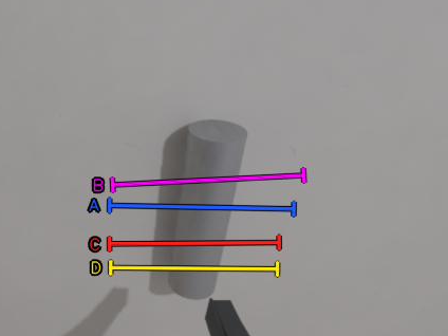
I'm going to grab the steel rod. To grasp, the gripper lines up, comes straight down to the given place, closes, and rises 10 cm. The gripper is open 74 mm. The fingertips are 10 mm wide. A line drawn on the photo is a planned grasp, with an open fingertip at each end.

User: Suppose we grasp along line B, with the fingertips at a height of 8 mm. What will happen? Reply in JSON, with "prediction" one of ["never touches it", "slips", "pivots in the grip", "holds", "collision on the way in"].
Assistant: {"prediction": "holds"}
